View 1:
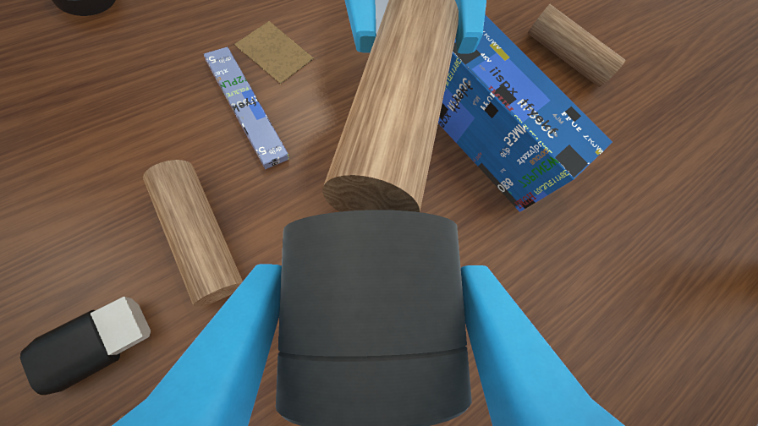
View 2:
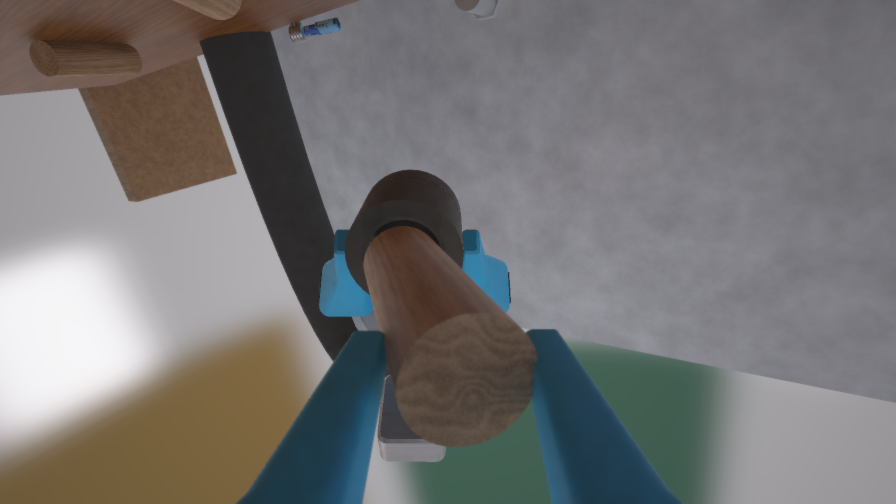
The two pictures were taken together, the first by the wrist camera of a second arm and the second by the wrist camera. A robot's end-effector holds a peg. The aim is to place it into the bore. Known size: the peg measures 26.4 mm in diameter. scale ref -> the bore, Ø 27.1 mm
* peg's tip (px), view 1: (370, 203)
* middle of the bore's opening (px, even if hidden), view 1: (370, 232)
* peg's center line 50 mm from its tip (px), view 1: (406, 72)
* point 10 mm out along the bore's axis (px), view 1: (370, 195)
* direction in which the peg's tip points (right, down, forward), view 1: [-0.23, 0.87, -0.44]
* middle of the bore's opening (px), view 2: (404, 256)
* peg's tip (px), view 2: (402, 263)
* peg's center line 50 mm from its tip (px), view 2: (434, 320)
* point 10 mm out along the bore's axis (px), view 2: (401, 269)
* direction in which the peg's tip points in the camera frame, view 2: [-0.25, -0.25, 0.94]
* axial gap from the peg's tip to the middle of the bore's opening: 0.81 cm
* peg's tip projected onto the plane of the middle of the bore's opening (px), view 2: (404, 253)
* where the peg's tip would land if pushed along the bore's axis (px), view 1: (371, 233)
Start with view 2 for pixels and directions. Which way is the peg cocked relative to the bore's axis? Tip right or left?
left
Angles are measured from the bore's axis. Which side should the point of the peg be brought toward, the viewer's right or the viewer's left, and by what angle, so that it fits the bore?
The viewer's right, 11.9°
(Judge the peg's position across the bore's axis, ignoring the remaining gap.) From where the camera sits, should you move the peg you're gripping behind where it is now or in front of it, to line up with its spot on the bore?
Behind
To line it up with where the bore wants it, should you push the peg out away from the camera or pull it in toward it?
Push out
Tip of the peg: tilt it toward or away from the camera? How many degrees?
Toward, 14.5°
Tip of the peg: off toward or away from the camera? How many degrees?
Away, 14.5°
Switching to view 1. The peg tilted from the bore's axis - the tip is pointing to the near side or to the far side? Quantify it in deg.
near side, 11.7°
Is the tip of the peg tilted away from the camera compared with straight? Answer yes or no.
no
